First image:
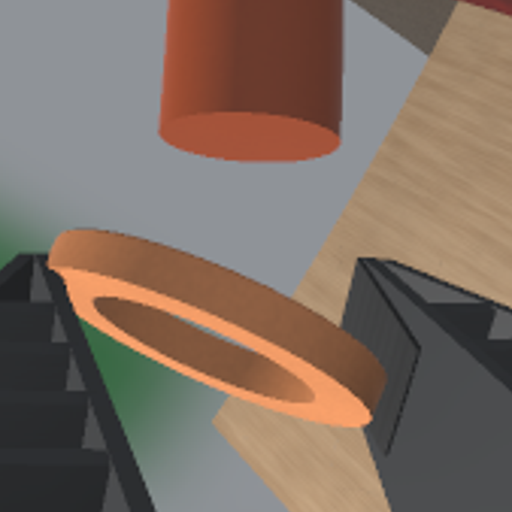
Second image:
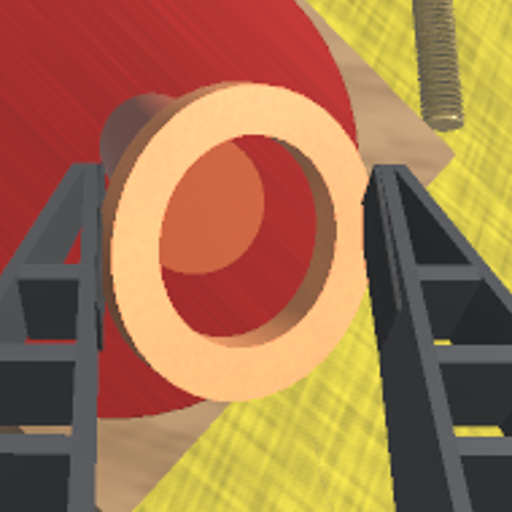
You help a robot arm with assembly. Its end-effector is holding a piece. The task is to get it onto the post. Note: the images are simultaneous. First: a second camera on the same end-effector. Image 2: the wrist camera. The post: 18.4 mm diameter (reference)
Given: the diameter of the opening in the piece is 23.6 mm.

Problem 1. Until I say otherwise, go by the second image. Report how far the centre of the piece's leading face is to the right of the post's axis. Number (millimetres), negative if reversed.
1

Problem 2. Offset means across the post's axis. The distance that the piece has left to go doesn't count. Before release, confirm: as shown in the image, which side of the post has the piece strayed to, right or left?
Right

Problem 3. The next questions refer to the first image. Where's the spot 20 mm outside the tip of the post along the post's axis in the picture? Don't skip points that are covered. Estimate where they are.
(232, 341)

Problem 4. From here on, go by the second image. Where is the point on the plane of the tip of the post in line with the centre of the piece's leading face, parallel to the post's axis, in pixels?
(207, 202)

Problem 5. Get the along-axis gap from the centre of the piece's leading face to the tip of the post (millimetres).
17 mm

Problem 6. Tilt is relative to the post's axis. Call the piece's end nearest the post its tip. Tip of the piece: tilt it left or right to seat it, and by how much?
Right by 19°

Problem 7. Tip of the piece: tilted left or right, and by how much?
Left by 19°

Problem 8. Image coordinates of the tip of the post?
(196, 202)

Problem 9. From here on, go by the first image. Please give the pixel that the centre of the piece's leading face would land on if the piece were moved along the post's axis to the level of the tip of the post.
(235, 137)

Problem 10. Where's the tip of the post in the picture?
(249, 139)

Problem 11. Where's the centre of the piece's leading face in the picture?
(220, 313)

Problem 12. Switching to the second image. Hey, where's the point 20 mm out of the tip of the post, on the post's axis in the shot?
(224, 238)

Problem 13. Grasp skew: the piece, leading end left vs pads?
Yes

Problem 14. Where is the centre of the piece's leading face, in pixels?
(232, 232)
